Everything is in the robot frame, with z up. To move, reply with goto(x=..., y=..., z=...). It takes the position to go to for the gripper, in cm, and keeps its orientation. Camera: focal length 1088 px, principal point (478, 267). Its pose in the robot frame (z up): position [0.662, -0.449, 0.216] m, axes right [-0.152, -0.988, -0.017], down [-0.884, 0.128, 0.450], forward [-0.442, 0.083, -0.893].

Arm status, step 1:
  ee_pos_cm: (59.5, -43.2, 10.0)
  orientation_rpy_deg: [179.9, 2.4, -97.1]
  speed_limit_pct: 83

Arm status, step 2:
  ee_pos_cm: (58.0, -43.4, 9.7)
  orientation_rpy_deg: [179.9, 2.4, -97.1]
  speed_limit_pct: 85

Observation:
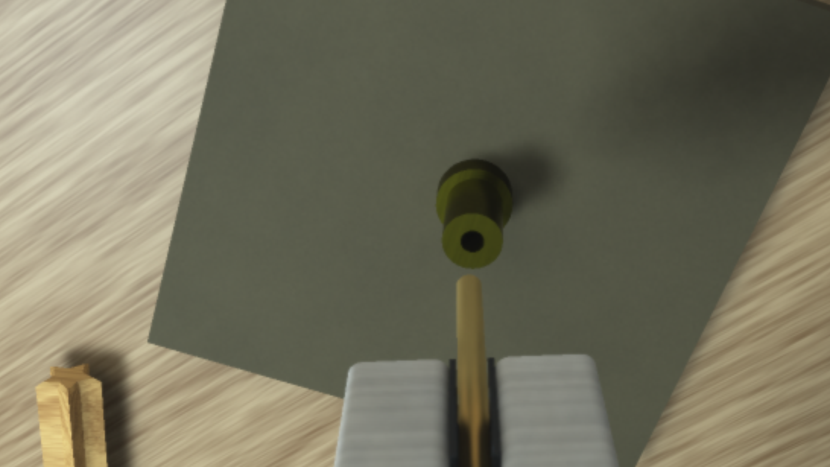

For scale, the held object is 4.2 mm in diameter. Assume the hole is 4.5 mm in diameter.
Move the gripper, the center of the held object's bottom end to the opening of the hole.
goto(x=57.6, y=-43.3, z=7.2)
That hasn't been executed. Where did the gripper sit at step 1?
(59.5, -43.2, 10.0)
